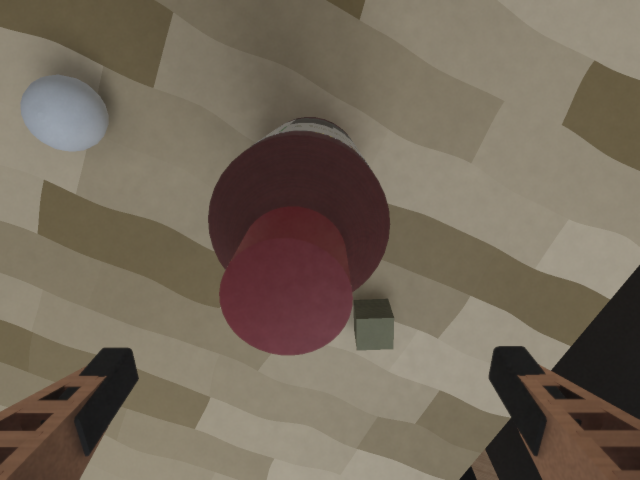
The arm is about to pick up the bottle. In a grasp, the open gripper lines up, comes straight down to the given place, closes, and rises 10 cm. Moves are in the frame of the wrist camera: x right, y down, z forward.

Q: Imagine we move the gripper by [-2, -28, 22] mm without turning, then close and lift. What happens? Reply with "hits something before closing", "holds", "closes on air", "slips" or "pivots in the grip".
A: holds

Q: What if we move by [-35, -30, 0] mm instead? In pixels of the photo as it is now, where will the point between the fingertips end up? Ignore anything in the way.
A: [172, 244]

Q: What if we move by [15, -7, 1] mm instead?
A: [370, 335]

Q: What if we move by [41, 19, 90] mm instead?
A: [399, 342]

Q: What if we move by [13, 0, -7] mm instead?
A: [366, 373]

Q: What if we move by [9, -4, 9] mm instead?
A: [344, 336]

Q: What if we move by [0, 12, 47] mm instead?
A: [314, 354]

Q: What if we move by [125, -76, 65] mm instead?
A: [610, 134]

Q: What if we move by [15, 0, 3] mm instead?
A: [371, 358]
